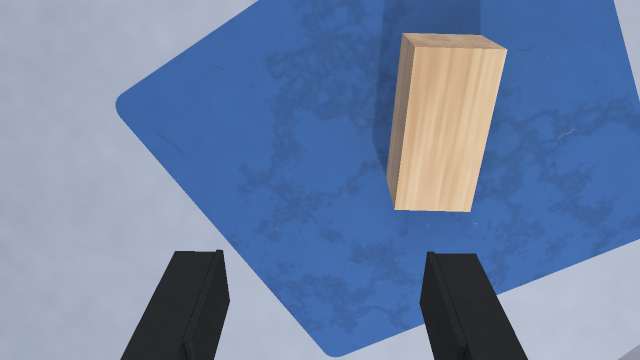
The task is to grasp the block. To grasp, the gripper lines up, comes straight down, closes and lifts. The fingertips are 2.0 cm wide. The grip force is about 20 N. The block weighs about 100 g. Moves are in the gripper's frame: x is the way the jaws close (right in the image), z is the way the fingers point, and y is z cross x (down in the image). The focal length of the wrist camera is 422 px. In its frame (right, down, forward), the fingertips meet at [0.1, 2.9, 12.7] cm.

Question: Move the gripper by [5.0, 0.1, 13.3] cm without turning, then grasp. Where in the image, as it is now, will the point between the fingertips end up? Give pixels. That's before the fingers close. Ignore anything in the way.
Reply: [412, 123]

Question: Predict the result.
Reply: A finger hits the block on the way in.

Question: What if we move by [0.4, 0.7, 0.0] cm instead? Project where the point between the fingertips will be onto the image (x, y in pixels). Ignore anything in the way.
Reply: [337, 293]

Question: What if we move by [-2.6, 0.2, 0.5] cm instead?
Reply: [241, 270]

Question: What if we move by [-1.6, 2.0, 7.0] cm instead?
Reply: [291, 207]

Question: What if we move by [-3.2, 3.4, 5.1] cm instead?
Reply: [254, 257]
